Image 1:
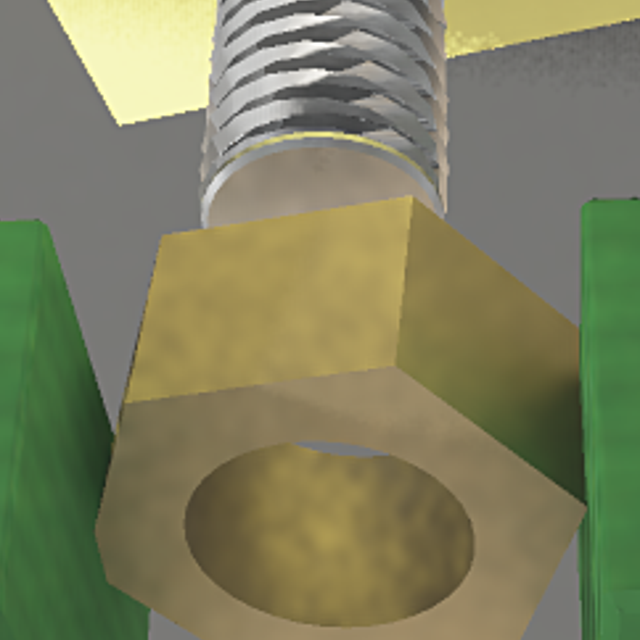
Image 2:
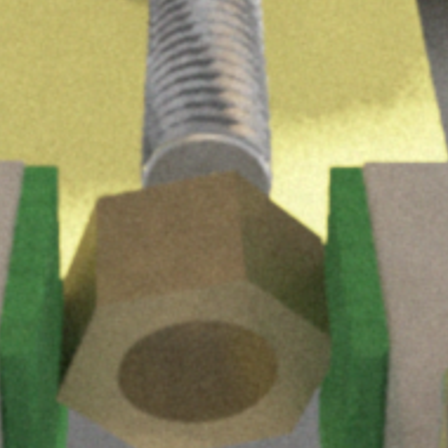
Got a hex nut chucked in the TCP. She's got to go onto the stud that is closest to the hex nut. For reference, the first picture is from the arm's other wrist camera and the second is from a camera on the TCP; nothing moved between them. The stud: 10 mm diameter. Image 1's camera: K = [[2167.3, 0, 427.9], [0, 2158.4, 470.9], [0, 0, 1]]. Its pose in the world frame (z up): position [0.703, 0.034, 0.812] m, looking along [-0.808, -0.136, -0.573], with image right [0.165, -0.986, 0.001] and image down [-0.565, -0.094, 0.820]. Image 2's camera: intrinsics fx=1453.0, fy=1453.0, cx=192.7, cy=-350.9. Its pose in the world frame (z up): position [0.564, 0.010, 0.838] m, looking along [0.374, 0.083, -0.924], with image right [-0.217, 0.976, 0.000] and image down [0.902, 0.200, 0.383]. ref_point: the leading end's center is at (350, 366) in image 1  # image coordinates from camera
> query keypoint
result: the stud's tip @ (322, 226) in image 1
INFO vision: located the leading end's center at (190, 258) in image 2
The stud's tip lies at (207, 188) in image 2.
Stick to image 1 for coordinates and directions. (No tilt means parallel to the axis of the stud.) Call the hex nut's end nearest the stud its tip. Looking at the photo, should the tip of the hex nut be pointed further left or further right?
It should be pointed further left.
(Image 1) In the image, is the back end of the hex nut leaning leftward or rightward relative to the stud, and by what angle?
Leftward, 4°
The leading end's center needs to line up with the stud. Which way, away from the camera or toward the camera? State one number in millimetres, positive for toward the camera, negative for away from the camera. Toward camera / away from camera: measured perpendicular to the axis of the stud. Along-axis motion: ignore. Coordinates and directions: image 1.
0.1
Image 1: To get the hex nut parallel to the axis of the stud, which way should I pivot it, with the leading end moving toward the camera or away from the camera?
Toward
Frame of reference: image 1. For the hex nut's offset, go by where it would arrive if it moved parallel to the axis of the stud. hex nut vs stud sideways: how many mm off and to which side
1.2 mm, right
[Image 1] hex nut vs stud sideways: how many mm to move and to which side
1.2 mm, left
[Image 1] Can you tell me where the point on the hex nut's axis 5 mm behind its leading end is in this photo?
(338, 464)
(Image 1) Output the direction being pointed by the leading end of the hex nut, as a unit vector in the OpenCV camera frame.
[0.06, -0.75, 0.66]
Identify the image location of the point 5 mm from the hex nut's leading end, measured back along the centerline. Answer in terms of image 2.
(194, 323)
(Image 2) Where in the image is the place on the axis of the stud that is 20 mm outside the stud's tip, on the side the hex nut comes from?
(210, 430)
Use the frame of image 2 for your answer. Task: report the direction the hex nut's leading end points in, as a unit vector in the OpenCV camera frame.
[-0.06, -0.49, 0.87]
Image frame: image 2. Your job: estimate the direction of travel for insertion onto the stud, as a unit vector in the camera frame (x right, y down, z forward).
[0.00, -0.38, 0.92]
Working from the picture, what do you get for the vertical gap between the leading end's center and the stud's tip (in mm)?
6.8 mm
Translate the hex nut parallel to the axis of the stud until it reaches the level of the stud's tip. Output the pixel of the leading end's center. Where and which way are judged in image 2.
(190, 186)
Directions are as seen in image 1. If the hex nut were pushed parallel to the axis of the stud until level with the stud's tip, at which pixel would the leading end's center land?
(354, 229)
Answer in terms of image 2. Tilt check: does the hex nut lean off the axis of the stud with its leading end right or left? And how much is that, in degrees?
Left, 3 degrees
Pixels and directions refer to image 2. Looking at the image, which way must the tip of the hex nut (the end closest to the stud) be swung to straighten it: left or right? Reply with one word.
right
